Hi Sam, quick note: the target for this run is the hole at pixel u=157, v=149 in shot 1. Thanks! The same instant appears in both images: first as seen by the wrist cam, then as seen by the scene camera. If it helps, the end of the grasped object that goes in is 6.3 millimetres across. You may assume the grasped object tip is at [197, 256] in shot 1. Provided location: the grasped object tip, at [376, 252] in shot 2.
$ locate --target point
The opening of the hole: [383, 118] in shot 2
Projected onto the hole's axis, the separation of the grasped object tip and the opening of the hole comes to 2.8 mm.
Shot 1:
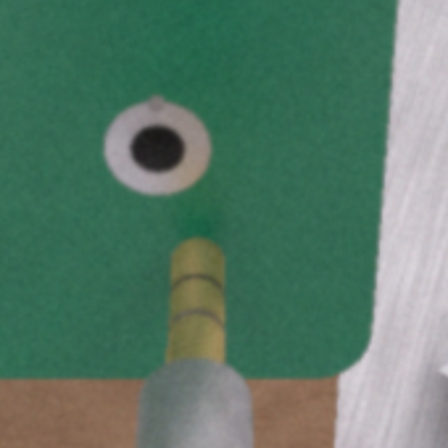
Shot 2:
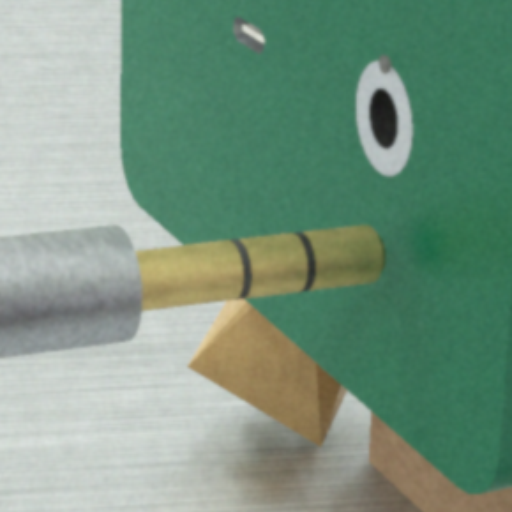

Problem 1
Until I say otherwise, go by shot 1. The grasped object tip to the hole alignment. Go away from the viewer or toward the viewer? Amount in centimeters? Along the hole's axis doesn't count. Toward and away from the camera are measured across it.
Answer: 1.34 cm toward

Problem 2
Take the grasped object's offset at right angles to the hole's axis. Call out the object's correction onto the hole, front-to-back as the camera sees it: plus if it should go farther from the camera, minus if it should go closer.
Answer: -13.4 mm

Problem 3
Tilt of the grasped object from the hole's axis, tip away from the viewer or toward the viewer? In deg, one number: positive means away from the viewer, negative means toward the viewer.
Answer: 2

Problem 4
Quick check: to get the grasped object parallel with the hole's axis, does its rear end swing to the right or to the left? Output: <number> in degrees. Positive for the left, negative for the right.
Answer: 0
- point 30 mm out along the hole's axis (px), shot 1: [148, 292]
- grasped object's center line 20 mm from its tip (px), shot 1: [196, 349]
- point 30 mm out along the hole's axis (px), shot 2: [129, 150]
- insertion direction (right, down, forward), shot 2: [0.90, -0.12, 0.41]
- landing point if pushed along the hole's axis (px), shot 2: [398, 249]
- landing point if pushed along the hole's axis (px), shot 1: [198, 244]

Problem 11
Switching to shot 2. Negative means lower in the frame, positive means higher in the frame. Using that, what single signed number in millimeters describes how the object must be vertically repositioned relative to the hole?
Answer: +14.5 mm

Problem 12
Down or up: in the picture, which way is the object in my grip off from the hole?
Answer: down
